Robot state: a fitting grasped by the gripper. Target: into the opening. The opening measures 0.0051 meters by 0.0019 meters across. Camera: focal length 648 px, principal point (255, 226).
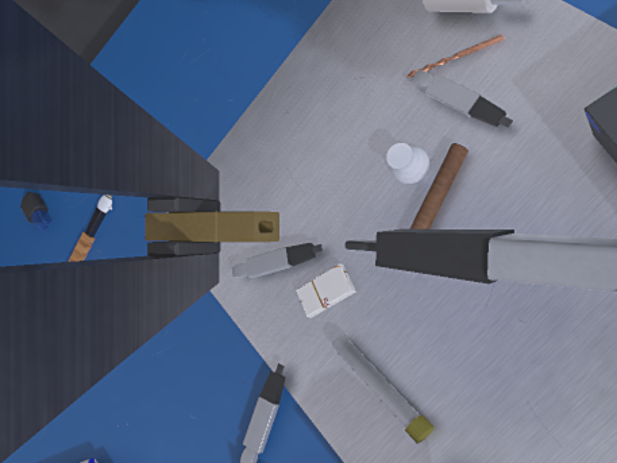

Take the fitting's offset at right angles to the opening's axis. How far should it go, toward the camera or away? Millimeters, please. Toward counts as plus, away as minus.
-3.0 mm
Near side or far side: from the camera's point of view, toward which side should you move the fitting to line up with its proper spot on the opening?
Far side
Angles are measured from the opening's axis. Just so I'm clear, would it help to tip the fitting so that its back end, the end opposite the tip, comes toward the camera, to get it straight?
No
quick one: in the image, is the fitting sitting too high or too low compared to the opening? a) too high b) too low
b
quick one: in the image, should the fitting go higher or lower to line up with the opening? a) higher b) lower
a
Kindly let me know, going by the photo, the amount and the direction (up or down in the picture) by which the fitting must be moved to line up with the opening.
Up, 2.7 mm
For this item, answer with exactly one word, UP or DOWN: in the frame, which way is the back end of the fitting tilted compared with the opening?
DOWN
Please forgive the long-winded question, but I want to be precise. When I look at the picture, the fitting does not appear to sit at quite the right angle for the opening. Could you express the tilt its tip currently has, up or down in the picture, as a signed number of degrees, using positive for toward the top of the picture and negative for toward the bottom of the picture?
+3°
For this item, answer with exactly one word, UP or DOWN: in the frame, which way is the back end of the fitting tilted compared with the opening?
DOWN
